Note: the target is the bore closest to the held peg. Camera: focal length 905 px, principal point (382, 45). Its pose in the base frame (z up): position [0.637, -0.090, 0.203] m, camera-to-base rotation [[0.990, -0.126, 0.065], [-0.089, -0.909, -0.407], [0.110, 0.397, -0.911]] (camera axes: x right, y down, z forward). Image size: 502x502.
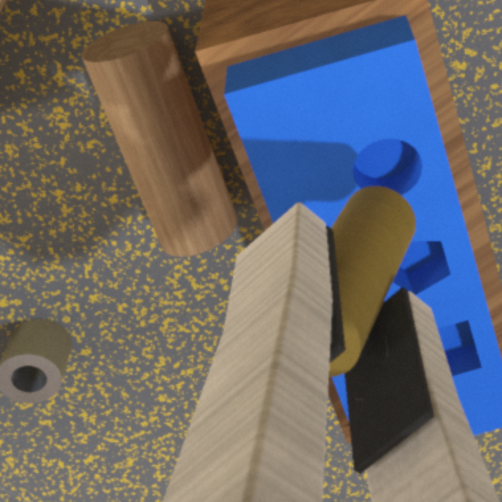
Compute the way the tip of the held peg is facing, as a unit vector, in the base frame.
[0.36, -0.11, -0.93]

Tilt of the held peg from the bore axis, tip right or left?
Right

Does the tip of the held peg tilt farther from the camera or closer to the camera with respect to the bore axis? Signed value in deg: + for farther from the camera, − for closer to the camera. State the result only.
9

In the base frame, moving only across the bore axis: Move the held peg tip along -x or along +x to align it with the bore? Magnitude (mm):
4.3 mm +x

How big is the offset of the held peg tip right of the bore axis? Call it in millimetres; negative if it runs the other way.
-4.2

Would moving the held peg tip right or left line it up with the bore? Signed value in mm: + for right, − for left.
4.2
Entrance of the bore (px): (387, 169)
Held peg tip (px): (379, 219)
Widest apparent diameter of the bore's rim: 69 px
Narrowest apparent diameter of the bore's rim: 59 px
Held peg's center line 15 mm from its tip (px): (361, 254)
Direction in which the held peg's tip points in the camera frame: [0.26, -0.31, 0.91]
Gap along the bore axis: 21.3 mm
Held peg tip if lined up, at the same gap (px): (398, 218)
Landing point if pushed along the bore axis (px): (370, 170)
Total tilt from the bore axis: 22 degrees
